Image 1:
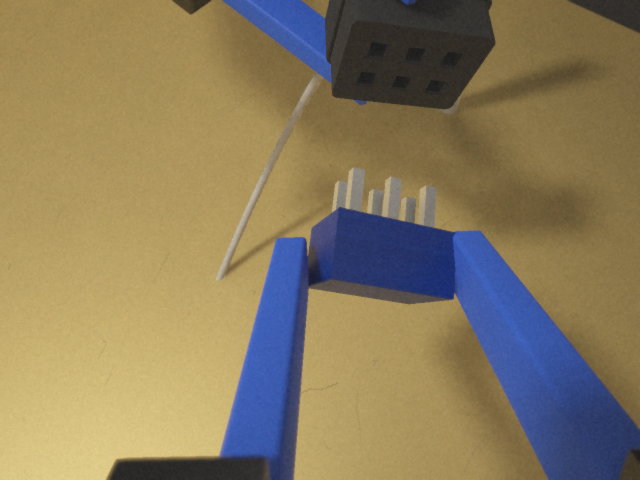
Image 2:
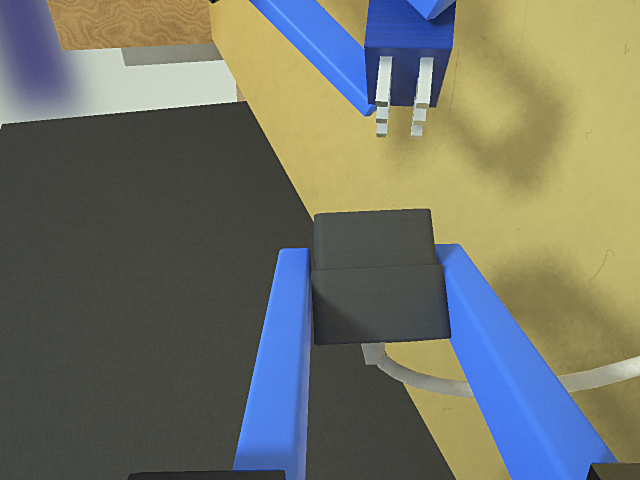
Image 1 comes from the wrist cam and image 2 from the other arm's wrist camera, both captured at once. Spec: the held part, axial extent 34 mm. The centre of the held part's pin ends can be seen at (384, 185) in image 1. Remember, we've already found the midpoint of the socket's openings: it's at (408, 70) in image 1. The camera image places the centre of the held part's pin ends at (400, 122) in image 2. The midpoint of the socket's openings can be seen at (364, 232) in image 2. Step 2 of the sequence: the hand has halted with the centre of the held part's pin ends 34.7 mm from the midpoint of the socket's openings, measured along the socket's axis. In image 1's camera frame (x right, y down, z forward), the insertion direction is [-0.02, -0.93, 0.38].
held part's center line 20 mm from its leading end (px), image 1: (379, 247)
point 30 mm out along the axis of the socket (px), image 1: (418, 150)
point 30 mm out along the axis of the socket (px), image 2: (357, 145)
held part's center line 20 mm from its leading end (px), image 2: (405, 64)
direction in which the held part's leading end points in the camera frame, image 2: [-0.12, 0.98, -0.14]
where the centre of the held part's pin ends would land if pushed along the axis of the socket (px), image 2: (411, 224)
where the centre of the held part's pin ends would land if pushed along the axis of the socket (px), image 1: (376, 97)
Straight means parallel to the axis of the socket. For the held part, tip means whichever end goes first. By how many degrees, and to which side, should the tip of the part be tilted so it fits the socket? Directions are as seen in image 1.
9.6° to the left
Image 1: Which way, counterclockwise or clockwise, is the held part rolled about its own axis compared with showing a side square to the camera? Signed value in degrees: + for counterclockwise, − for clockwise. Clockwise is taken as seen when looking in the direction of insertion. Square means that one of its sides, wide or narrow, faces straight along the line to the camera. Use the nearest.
-24.7
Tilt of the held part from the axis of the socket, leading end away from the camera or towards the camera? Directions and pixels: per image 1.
towards
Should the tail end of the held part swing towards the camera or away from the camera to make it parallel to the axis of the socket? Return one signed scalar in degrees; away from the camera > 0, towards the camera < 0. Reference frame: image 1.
-6.3
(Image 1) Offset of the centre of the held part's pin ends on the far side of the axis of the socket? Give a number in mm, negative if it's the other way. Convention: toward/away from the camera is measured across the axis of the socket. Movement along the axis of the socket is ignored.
10.1
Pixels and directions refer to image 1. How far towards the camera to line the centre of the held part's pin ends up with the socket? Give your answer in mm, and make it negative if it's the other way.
10.1
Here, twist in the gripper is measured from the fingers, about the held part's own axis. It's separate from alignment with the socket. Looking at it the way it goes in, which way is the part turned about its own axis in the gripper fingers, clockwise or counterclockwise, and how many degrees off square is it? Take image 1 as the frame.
20.8° clockwise
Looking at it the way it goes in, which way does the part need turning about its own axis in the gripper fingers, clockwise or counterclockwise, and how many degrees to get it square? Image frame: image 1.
20.8° counterclockwise
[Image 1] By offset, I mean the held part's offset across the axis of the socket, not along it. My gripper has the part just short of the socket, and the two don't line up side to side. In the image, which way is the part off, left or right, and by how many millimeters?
Left, 11.0 mm
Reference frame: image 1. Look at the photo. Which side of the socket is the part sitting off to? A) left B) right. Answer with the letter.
A
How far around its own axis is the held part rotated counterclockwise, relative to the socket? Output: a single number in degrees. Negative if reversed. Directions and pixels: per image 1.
-8.4
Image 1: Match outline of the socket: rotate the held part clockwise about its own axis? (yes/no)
no
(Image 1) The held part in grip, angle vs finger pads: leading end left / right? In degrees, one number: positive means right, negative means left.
8.3
